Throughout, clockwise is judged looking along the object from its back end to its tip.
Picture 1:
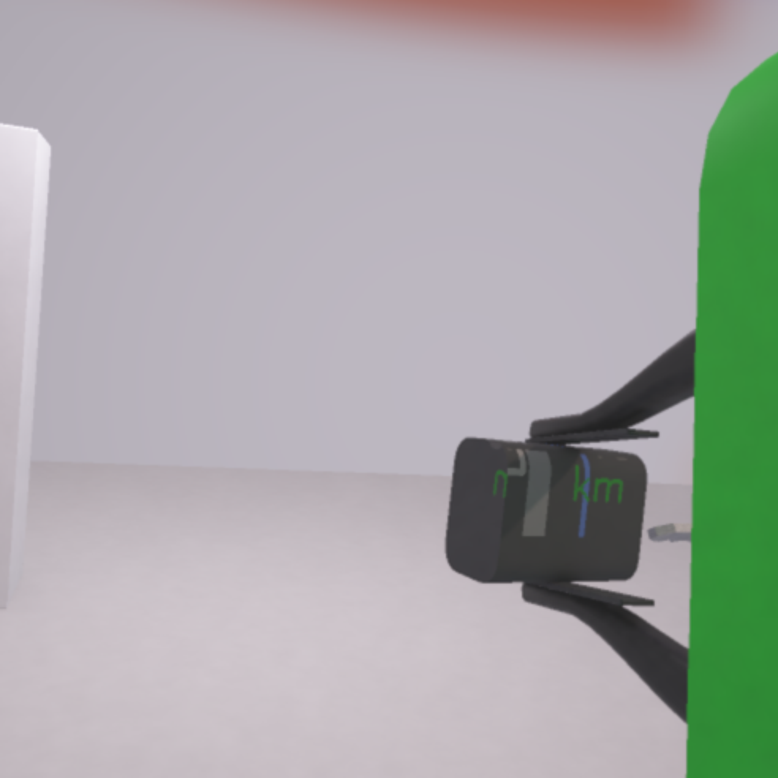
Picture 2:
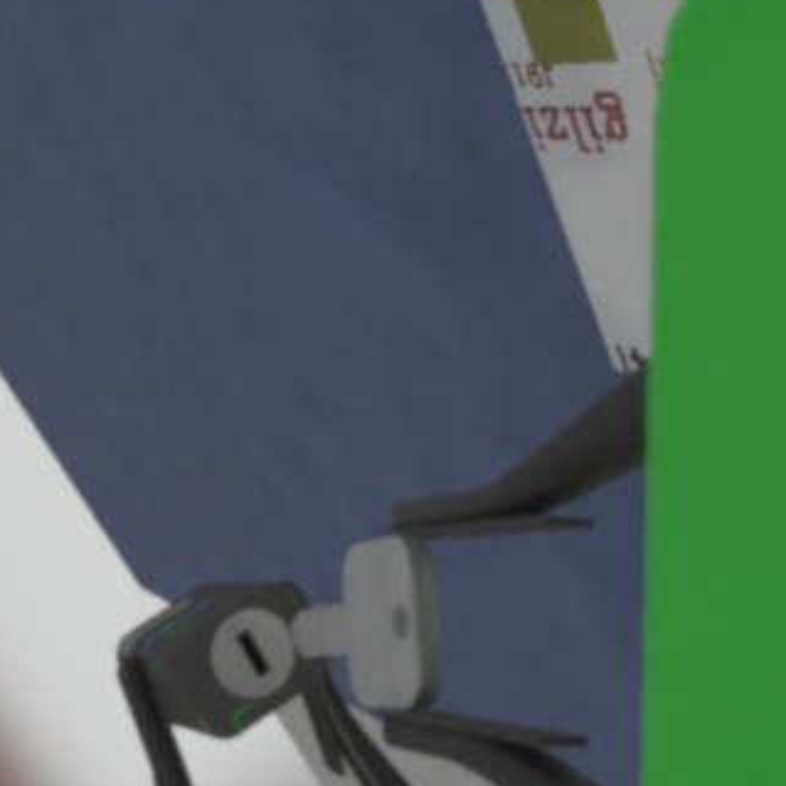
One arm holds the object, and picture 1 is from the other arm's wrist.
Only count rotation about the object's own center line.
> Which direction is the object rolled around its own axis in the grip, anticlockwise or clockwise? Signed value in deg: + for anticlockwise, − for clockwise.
6
